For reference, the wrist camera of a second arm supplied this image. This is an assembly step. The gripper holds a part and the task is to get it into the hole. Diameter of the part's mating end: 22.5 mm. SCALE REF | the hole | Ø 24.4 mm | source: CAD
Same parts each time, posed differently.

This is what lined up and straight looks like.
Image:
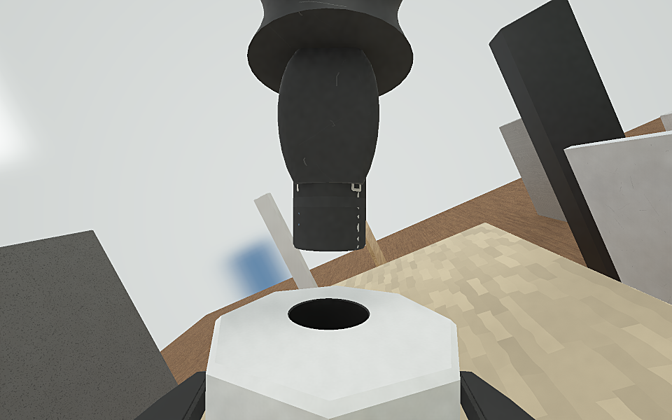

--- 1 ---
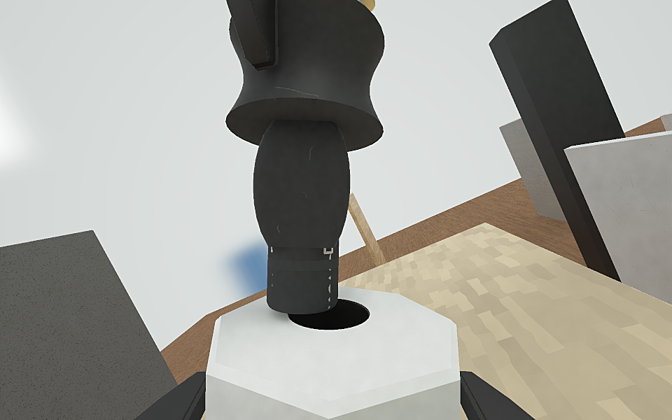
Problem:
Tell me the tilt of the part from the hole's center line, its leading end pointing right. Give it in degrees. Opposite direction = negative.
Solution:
-1
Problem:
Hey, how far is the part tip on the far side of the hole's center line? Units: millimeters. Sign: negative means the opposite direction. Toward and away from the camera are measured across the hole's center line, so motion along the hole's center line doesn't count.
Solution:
+2.9

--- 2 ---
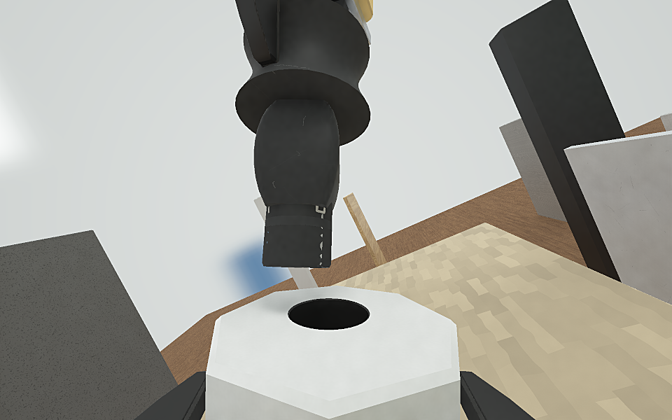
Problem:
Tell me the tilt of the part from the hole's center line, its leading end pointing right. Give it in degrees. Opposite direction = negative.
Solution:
-2
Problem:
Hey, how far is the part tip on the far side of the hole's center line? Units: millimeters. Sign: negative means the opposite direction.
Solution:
+5.5

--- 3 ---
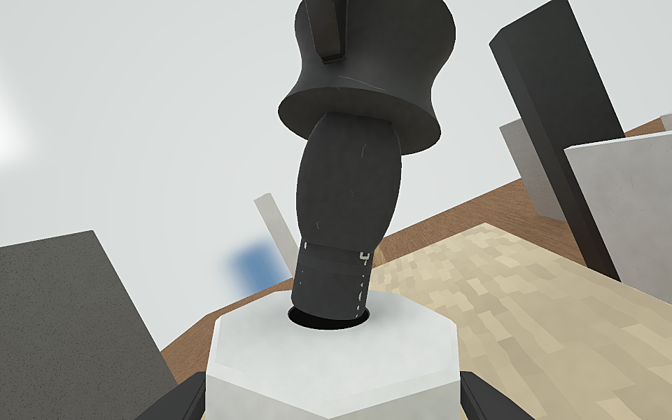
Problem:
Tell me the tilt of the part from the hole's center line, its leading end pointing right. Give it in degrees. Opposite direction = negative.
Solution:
-9
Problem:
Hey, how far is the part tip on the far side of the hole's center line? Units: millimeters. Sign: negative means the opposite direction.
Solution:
-2.1

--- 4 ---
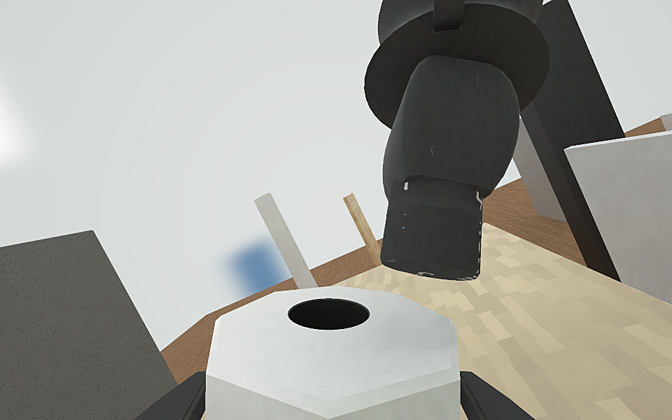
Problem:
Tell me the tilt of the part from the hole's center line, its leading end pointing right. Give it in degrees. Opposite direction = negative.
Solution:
-9
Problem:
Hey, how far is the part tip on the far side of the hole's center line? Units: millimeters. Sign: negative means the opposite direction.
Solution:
-14.6

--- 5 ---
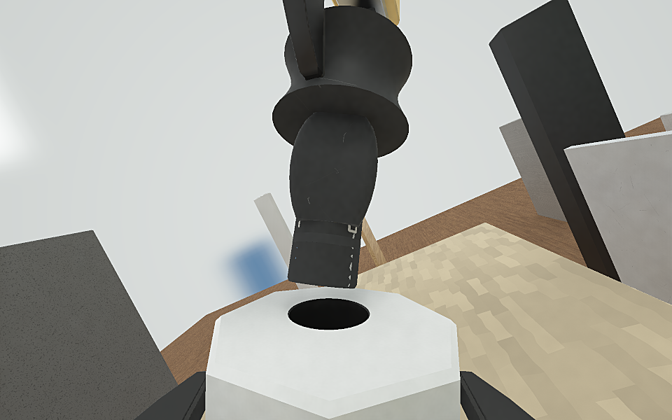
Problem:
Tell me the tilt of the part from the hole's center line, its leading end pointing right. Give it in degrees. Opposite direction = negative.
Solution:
-6
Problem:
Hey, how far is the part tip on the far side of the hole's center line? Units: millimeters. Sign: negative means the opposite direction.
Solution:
+3.0

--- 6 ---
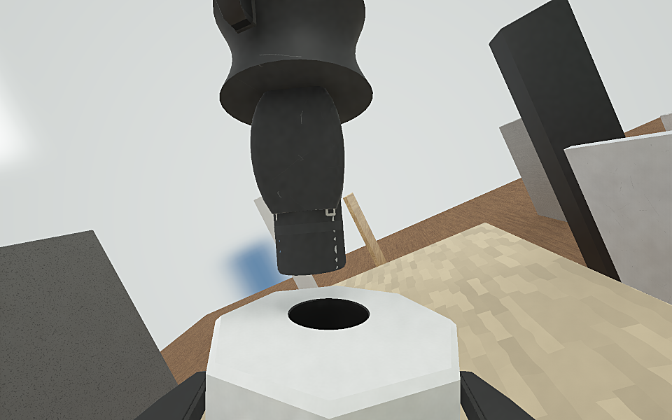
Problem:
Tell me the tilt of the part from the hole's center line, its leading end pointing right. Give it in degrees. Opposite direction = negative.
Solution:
+5
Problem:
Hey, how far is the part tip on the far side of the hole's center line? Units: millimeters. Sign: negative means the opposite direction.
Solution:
+5.2

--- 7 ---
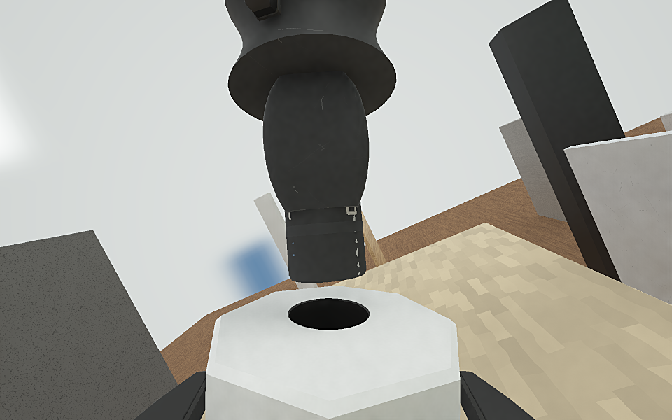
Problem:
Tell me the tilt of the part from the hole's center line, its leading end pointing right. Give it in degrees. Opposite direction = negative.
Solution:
+5
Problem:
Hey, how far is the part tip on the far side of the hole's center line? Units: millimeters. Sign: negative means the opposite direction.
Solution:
-5.1
